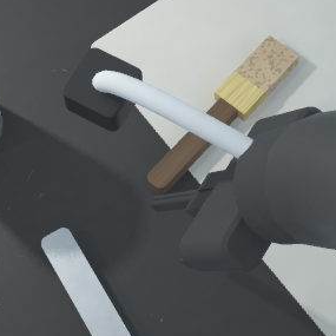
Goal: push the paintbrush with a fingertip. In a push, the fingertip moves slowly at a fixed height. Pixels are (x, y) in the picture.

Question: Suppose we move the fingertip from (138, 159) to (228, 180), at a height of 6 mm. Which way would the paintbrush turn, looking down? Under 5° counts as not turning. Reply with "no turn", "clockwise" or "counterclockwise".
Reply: counterclockwise
